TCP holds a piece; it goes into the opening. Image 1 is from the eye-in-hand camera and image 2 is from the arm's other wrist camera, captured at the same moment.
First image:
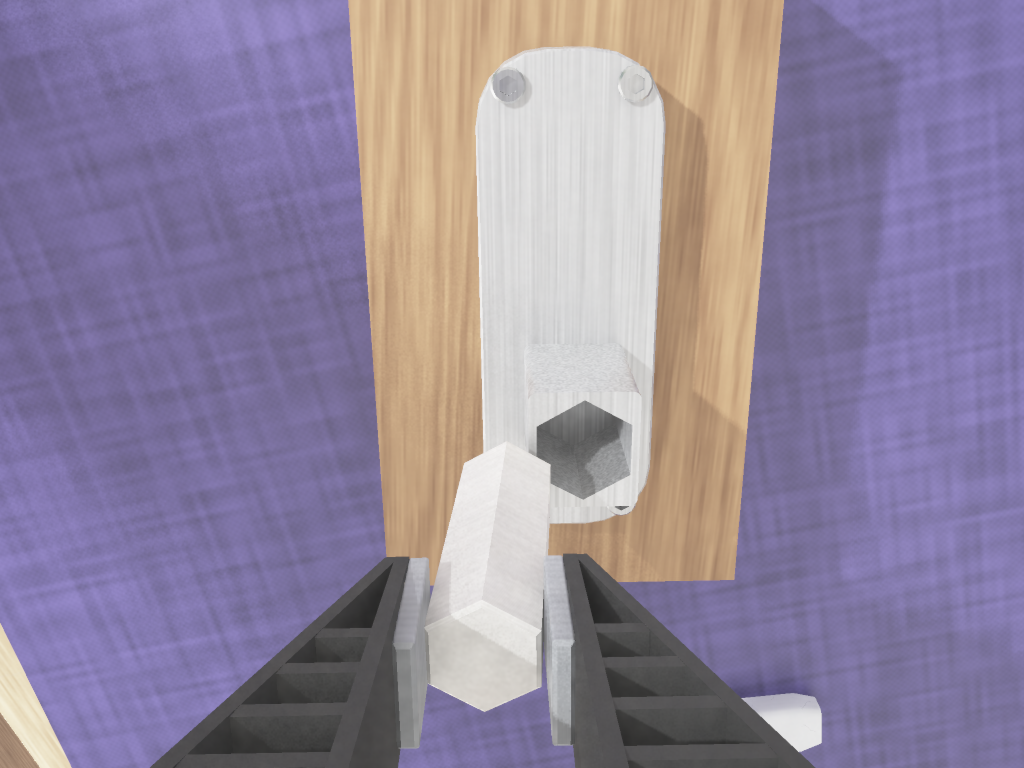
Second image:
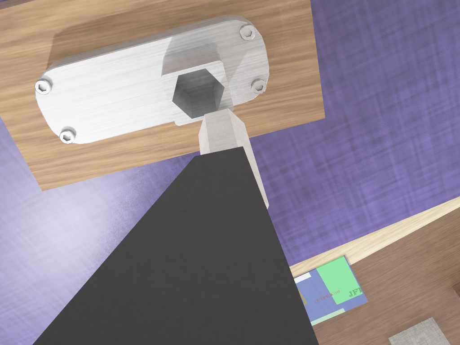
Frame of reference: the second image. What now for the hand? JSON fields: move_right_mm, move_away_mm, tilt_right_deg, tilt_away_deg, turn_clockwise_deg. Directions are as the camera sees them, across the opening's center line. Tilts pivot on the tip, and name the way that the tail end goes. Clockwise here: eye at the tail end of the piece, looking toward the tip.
{"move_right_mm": -5.7, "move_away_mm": -11.9, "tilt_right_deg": 0, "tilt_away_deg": -4, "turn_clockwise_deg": 0}
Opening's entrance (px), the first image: (584, 451)
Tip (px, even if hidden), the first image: (507, 484)
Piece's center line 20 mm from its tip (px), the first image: (498, 549)
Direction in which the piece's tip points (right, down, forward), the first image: [0.06, -0.36, 0.93]
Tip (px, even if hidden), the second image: (221, 128)
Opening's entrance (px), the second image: (198, 94)
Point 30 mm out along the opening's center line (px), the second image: (202, 132)
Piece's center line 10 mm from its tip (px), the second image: (224, 143)
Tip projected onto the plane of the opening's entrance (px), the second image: (220, 124)
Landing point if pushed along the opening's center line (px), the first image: (507, 476)

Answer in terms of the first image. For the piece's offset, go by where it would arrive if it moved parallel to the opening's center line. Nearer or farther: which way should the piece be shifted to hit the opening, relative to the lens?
Nearer

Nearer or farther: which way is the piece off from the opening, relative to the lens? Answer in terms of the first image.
Farther
